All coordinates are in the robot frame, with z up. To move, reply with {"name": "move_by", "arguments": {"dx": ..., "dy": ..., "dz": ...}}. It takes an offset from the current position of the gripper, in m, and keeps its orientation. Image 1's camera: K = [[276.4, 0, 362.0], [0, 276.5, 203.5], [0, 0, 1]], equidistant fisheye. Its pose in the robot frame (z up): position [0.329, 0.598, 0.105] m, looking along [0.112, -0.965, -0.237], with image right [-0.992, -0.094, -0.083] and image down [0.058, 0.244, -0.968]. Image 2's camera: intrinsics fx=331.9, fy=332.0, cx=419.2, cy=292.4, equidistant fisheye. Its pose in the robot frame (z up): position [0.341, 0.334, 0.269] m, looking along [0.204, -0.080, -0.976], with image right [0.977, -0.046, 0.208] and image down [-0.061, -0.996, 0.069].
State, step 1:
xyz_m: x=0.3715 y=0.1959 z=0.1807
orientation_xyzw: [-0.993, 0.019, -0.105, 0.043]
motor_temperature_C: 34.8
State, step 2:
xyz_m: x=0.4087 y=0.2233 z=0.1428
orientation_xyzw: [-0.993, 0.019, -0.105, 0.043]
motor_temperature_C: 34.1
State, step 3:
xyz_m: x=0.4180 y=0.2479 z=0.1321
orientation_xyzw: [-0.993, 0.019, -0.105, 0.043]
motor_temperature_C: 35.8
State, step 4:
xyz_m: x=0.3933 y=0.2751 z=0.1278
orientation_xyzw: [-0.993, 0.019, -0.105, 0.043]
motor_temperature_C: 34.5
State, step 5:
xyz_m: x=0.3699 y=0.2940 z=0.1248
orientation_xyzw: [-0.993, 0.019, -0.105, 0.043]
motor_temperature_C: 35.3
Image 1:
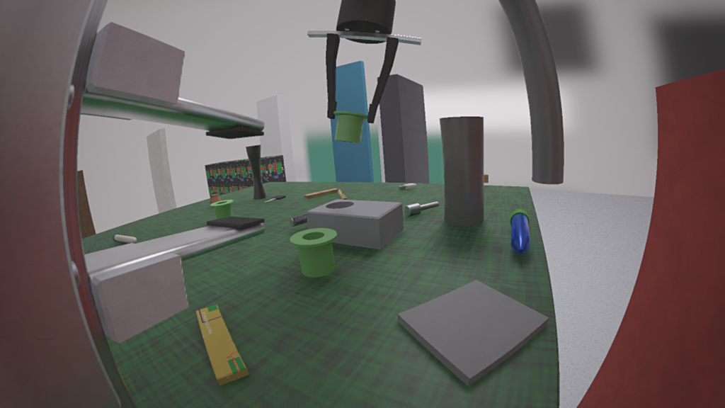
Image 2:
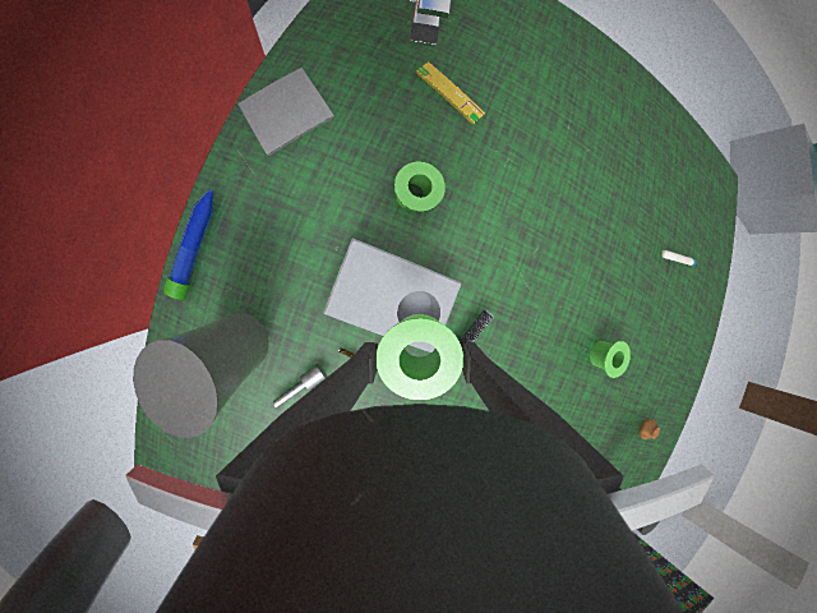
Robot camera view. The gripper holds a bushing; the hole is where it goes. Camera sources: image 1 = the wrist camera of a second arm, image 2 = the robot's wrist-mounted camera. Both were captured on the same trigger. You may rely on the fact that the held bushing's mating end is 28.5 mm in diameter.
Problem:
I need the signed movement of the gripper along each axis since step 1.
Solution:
x=-0.0016 y=0.0981 z=-0.0559
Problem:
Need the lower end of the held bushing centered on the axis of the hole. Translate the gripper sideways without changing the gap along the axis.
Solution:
{"name": "move_by", "arguments": {"dx": 0.0146, "dy": 0.0045, "dz": 0.0000}}
